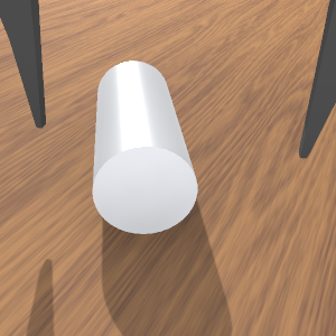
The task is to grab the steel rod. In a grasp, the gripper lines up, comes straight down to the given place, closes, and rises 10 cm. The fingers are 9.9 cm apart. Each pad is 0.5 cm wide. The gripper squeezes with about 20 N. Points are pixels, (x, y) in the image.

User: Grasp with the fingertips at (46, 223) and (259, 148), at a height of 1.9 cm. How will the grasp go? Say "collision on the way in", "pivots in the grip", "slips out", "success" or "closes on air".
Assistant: slips out
